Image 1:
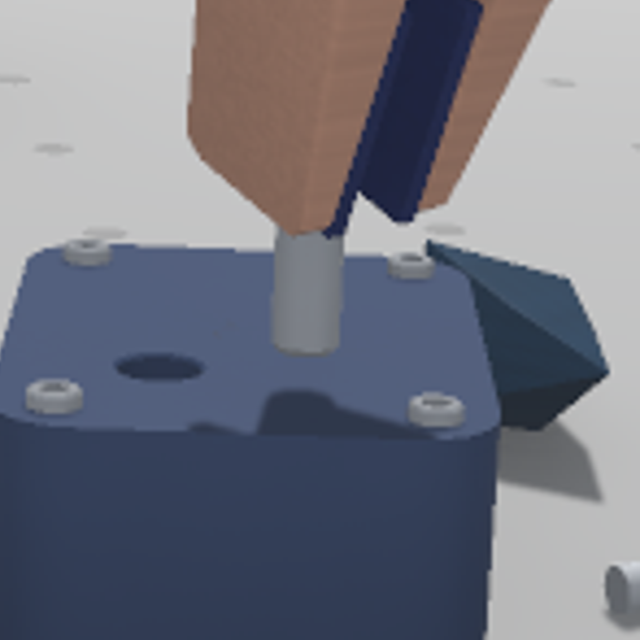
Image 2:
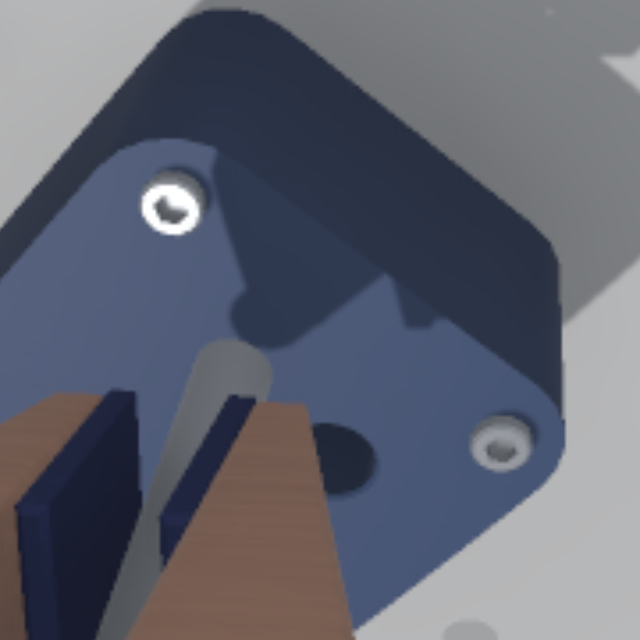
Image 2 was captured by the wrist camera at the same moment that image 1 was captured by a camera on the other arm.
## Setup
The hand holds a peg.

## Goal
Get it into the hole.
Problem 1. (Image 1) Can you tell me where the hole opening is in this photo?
(159, 366)
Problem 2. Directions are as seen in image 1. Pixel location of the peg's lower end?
(304, 351)
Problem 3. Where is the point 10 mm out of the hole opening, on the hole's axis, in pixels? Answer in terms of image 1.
(161, 250)
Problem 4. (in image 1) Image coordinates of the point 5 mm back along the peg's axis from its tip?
(307, 291)
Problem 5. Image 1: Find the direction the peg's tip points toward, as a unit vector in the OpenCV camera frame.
[-0.07, 0.94, 0.33]
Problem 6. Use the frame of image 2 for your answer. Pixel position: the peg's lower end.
(236, 364)
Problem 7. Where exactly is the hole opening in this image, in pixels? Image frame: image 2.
(329, 462)
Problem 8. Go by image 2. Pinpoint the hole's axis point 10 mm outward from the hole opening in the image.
(314, 551)
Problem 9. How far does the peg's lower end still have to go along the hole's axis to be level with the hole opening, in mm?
3.4 mm
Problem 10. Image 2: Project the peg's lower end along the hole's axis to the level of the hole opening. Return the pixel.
(243, 337)
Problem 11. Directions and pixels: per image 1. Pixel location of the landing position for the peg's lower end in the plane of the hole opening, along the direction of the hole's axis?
(303, 390)
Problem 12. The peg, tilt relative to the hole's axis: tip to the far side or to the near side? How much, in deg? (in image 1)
near side, 4°
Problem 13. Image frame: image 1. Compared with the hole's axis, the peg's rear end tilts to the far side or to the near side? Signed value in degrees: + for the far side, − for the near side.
4
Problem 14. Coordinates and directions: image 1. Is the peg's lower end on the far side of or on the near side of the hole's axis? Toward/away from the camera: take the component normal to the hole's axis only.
near side
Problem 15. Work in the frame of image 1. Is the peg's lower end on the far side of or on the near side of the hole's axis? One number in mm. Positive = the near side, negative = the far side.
4.9
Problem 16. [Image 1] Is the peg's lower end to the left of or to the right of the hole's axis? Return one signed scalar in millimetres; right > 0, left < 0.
12.0
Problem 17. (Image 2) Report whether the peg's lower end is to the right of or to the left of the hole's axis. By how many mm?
left, 8.2 mm
